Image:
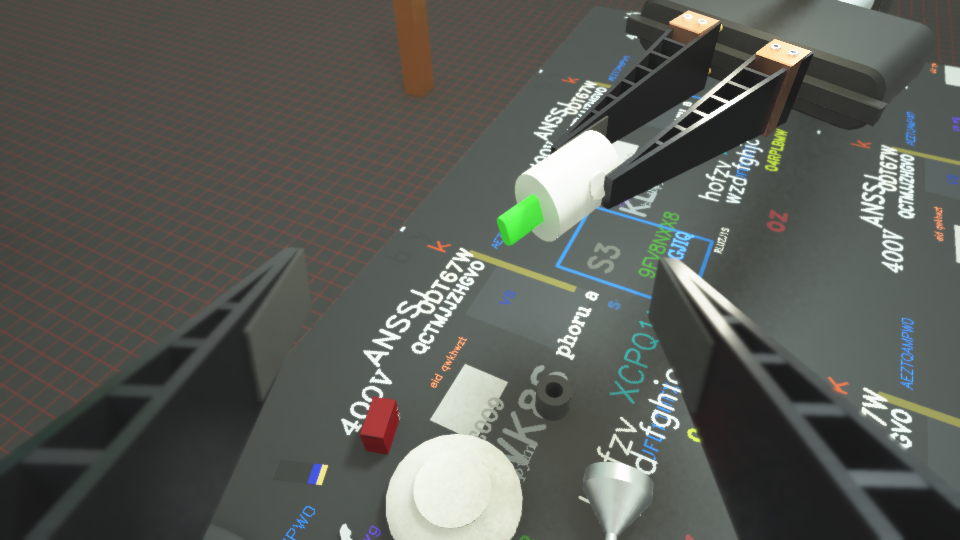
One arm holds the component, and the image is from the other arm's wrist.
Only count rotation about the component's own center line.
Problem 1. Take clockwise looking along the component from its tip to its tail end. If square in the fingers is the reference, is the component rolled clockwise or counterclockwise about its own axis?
Counterclockwise
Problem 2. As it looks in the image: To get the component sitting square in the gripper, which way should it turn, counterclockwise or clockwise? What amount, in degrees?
19 degrees clockwise
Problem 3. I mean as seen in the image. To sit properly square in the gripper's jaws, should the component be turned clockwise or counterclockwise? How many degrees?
19 degrees clockwise
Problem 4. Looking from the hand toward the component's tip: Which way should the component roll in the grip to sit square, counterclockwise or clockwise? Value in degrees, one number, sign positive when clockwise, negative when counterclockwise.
-19
